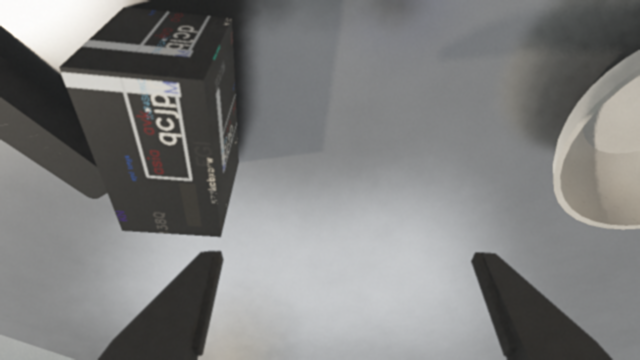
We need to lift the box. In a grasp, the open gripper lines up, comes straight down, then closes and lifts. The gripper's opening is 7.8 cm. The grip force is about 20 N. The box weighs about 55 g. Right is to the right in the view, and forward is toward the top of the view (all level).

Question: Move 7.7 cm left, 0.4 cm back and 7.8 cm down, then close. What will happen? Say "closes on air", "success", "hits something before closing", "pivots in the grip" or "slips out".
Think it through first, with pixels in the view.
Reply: Open fingertips: [92, 122] and [258, 124]
Their height above the table: 2.2 cm
Way in: clear.
The fingers overlap it by 3.4 cm from their tips.
Width at the pads: 4.6 cm
Once gripped, the pads press on it about 5° from head-on.
Weight: about 55 g
Center of mass: [174, 128], 0.1 cm horizontally from the middle of where it's gripped
The pads can hold that.
Answer: success

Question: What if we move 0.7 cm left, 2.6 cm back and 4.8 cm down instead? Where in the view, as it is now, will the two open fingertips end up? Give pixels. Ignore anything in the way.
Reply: [237, 201] and [410, 202]

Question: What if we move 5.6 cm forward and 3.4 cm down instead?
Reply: [210, 33] and [490, 36]

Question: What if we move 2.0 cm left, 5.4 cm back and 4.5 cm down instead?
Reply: [217, 244] and [375, 245]

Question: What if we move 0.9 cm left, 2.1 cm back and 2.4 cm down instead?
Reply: [220, 236] and [417, 237]
